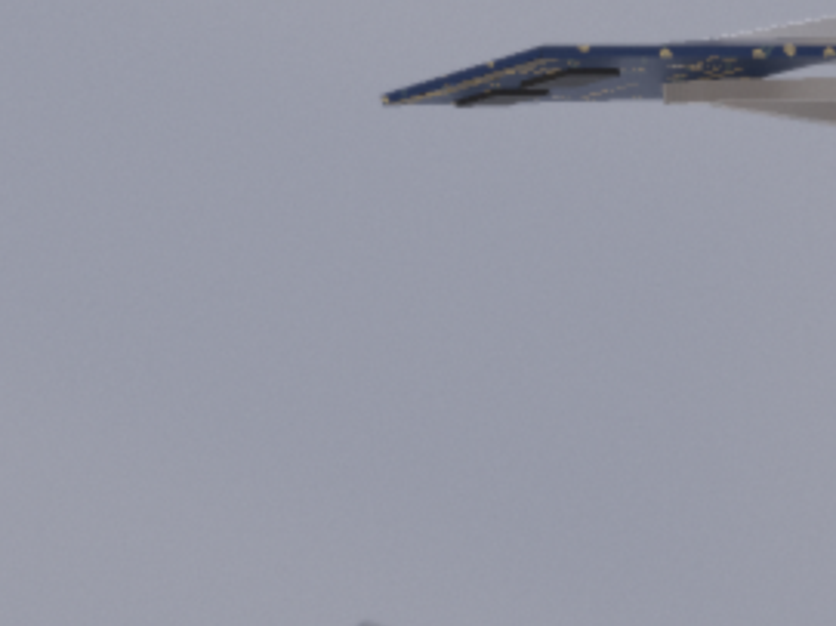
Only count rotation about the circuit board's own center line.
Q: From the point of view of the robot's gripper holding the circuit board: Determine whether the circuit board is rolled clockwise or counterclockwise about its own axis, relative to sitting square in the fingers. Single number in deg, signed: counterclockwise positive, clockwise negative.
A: -7
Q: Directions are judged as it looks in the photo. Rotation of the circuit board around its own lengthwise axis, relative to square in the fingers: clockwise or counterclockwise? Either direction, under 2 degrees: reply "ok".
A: counterclockwise
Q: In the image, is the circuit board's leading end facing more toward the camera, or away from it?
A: toward
